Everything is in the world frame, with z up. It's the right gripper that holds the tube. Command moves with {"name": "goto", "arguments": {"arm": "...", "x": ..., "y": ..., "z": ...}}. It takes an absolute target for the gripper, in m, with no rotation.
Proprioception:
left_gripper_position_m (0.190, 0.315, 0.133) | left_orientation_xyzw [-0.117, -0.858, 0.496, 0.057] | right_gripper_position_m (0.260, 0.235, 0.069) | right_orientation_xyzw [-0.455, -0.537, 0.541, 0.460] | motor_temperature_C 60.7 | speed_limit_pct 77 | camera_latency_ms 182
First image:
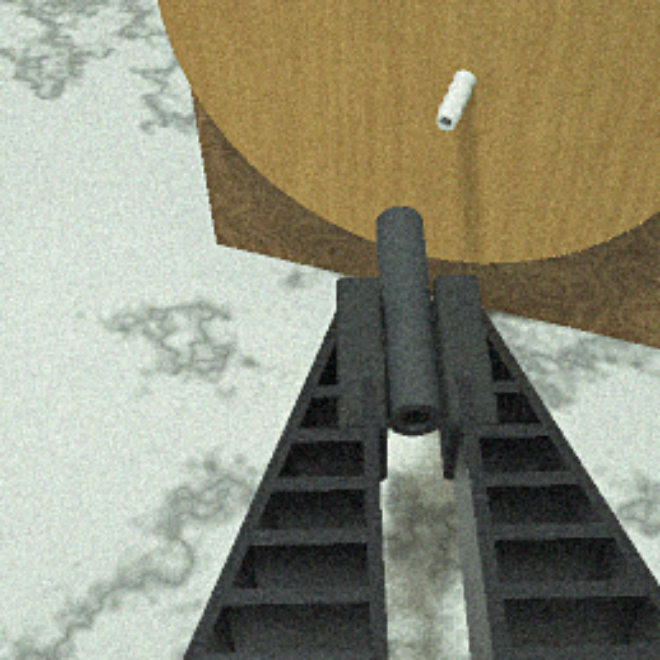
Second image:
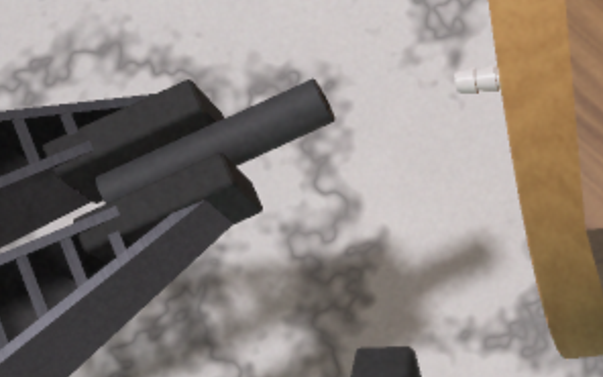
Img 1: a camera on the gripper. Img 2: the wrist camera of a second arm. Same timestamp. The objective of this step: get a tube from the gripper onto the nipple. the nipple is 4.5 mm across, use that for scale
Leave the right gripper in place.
{"name": "goto", "arguments": {"arm": "right", "x": 0.260, "y": 0.235, "z": 0.069}}
